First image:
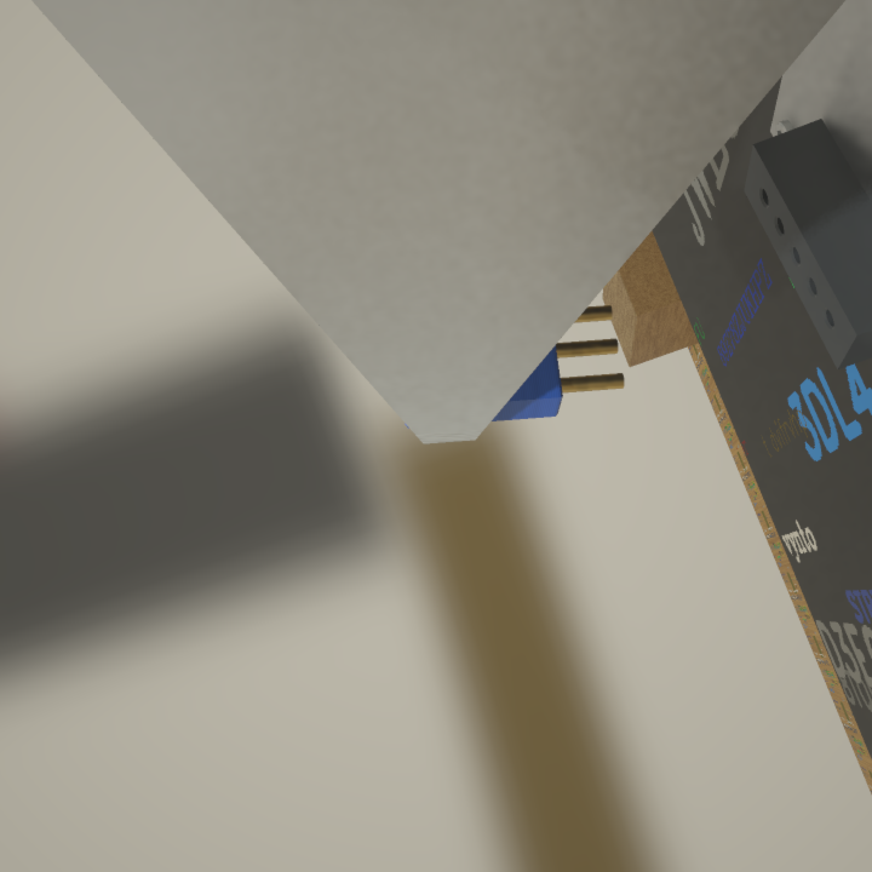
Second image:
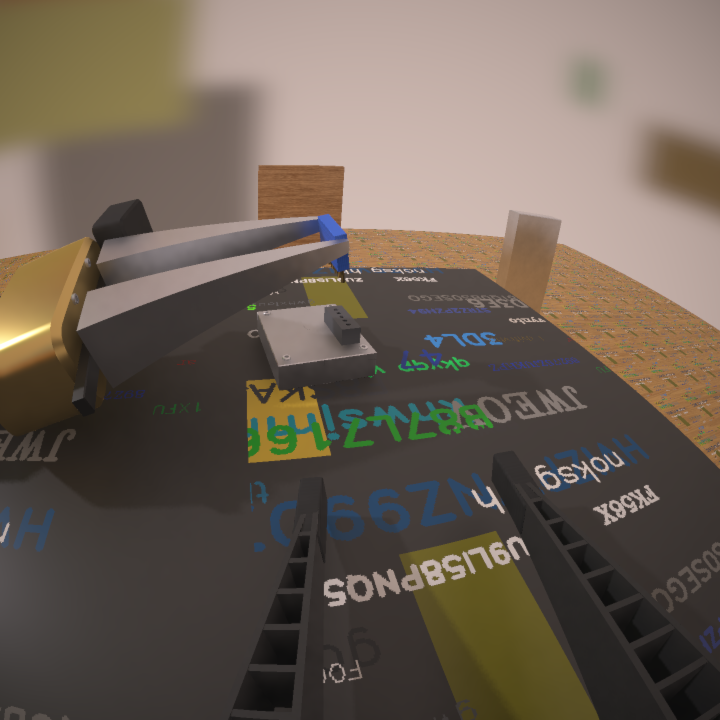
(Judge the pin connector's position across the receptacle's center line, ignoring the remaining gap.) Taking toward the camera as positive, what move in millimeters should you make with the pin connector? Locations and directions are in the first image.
-4.2 mm
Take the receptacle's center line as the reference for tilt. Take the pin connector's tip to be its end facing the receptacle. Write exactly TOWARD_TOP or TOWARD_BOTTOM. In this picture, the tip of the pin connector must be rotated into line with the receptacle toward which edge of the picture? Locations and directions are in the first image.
TOWARD_TOP
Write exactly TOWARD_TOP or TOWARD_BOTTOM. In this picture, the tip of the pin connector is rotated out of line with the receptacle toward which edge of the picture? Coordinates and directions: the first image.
TOWARD_BOTTOM
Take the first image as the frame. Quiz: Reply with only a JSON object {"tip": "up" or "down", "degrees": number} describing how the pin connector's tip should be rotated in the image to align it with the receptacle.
{"tip": "up", "degrees": 15.4}
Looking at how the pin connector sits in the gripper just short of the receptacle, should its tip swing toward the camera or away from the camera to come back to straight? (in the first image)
Its tip should swing 6.0° toward the camera.
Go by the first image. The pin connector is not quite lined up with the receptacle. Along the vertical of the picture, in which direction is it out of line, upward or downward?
Upward
